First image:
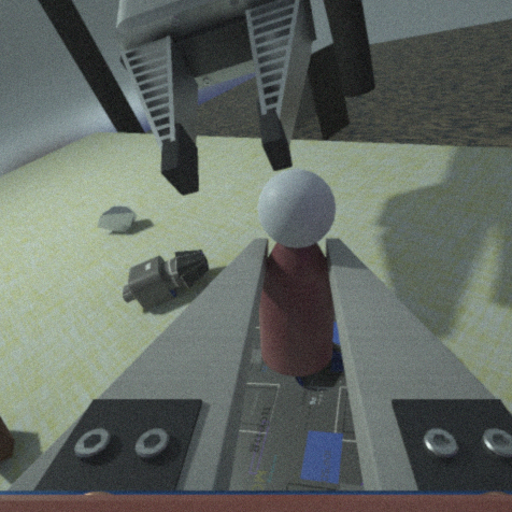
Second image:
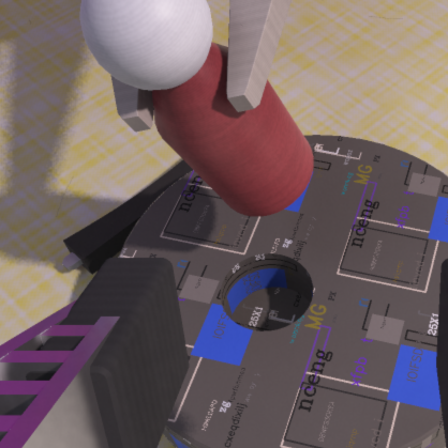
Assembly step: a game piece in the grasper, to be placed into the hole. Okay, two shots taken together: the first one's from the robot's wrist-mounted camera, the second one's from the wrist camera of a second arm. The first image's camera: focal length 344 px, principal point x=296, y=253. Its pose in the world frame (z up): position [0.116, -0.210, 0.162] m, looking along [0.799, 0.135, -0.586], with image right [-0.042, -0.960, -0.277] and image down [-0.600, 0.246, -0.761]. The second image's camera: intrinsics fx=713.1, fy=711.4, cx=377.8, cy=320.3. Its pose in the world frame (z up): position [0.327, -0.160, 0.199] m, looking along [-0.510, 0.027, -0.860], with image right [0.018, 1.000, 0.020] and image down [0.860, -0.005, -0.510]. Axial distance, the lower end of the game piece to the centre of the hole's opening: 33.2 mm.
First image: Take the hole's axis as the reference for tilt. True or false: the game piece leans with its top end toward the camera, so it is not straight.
False

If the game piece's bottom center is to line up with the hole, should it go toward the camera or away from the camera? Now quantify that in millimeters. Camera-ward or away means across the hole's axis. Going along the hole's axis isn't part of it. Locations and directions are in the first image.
14.4 mm away

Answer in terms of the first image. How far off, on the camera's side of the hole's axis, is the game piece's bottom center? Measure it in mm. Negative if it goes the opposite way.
14.4

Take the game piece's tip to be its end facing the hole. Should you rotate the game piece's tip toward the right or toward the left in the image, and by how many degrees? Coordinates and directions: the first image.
Toward the right, 19°

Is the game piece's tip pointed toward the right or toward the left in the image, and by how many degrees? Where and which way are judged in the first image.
Toward the left, 19°
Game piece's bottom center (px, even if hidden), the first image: x=296, y=350
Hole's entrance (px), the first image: x=320, y=364
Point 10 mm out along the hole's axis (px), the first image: x=315, y=351
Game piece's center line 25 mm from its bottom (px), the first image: x=296, y=294
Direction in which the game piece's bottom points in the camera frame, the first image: [0.00, 0.90, 0.43]
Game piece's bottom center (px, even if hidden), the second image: x=266, y=171
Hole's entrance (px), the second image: x=267, y=291
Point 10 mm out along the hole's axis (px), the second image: x=262, y=271
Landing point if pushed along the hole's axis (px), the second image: x=278, y=247
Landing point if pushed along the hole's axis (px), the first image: x=318, y=396
